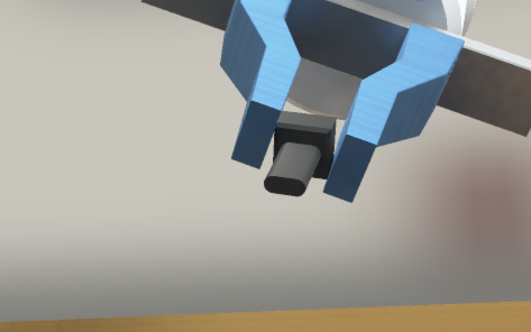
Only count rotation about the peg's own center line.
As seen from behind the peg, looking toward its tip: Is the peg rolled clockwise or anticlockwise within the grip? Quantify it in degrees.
16 degrees clockwise
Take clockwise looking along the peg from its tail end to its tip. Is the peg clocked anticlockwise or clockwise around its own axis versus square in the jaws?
Clockwise
